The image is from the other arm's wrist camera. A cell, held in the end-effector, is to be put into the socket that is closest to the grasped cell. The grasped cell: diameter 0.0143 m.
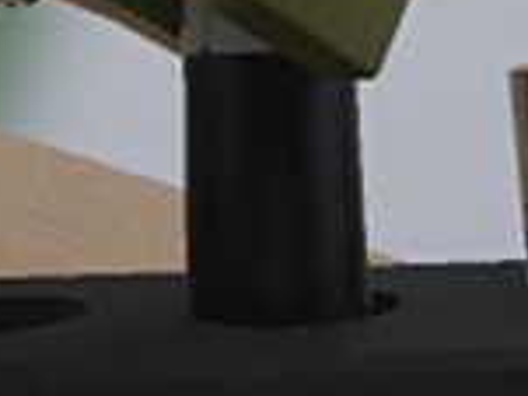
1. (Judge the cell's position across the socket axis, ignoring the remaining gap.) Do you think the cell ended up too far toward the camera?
Yes
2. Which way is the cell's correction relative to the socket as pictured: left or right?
Right
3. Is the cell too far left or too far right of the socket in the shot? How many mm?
Left, 2.4 mm
